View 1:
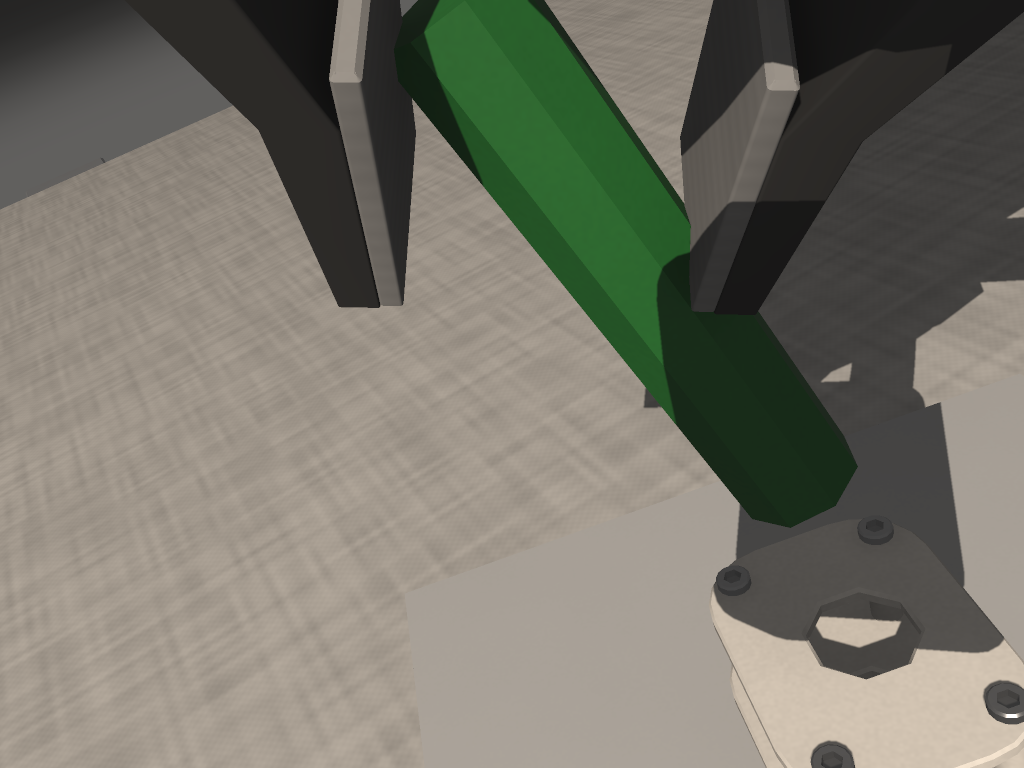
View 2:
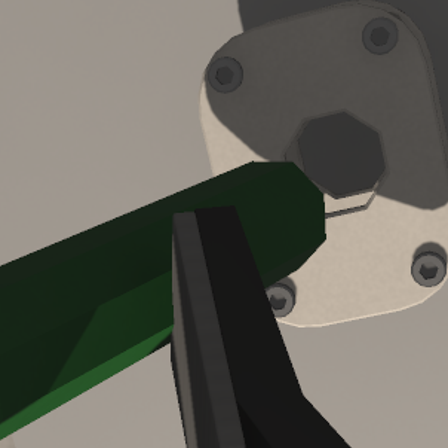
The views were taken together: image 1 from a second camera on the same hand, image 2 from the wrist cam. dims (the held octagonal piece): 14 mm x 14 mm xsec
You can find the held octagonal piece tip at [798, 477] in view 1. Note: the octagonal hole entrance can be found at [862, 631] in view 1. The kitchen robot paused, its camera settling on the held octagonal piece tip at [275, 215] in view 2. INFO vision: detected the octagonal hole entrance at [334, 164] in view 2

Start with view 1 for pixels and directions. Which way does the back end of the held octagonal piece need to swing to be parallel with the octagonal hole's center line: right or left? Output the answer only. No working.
right
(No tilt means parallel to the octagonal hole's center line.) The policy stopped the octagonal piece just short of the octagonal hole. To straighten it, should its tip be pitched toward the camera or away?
Its tip should be pitched toward the camera.
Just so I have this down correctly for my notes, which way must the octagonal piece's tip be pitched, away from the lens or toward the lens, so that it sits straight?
Toward
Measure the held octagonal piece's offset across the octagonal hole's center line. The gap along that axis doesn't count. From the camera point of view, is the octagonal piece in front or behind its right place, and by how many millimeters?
In front, 2.5 mm
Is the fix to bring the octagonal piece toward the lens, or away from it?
Away from the lens, 2.5 mm.
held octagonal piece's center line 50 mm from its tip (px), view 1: [567, 167]
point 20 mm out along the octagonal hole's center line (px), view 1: [845, 527]
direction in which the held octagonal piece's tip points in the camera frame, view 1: [0.59, 0.65, 0.48]
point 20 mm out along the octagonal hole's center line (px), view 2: [321, 185]
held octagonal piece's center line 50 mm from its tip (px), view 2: [58, 322]
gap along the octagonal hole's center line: 31.6 mm
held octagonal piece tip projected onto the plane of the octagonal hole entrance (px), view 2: [302, 178]
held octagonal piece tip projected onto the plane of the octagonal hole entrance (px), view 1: [831, 648]
